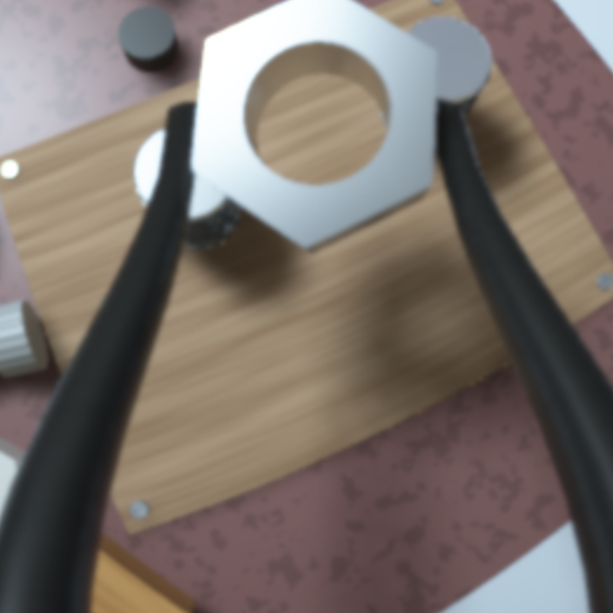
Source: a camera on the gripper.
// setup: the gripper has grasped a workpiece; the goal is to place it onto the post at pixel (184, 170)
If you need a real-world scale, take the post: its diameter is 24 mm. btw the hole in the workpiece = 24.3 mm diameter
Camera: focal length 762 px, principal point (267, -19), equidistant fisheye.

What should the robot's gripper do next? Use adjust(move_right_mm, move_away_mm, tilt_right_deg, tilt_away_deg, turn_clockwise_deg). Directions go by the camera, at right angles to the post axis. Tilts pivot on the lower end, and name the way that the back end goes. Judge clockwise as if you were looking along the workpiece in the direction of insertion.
adjust(-28.4, 4.3, 7, 7, 0)
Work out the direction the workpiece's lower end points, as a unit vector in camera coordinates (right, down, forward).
[0.11, 0.39, 0.91]
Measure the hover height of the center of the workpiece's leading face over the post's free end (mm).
28.9 mm
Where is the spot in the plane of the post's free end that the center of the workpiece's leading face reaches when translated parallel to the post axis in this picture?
(313, 178)
